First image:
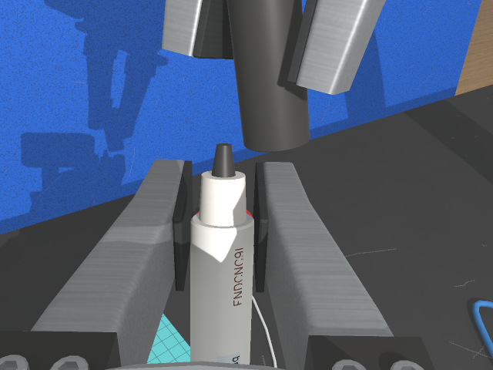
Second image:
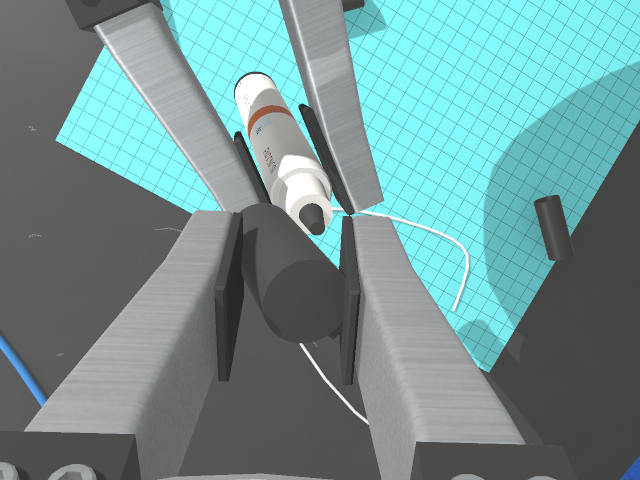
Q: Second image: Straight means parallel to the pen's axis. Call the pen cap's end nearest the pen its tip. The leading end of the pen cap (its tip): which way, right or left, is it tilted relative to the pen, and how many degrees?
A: Left, 8°

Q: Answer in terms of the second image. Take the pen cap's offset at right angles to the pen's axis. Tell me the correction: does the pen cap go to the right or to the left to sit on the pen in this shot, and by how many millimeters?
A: To the right, 13.6 millimeters

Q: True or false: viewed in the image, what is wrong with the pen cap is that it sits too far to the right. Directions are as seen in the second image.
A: False

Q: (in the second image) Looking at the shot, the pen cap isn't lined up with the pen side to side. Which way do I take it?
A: Right

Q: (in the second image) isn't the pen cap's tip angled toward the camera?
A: no

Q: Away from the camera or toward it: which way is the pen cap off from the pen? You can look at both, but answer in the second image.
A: toward

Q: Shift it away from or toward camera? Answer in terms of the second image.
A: Away
